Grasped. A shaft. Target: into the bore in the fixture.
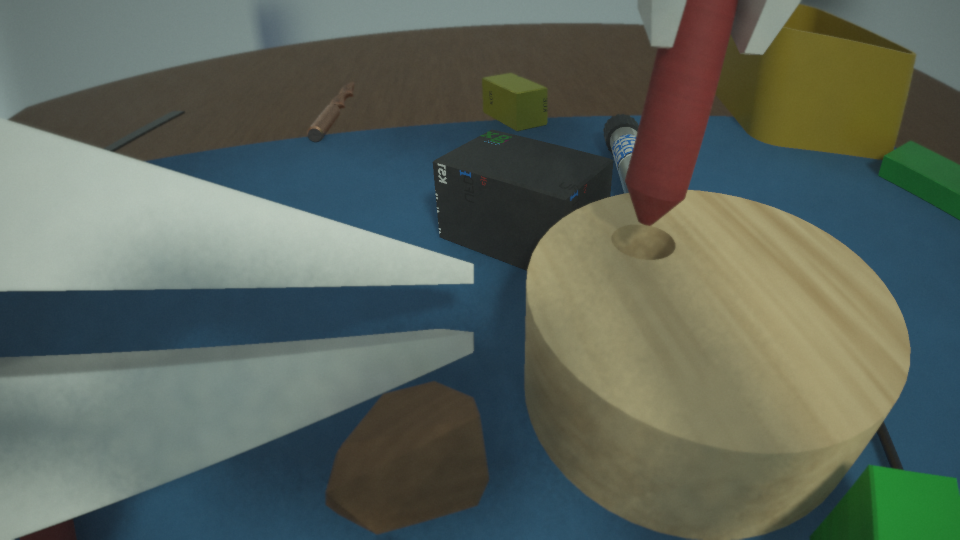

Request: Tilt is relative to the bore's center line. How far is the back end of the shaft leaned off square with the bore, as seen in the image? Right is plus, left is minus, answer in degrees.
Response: 8.3°
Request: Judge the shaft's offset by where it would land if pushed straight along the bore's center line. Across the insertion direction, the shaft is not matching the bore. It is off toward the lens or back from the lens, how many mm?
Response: Toward the lens, 1.9 mm.
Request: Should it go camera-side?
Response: No.
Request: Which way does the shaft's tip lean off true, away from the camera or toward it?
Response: Toward
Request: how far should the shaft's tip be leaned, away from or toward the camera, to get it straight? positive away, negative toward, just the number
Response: +9.6°
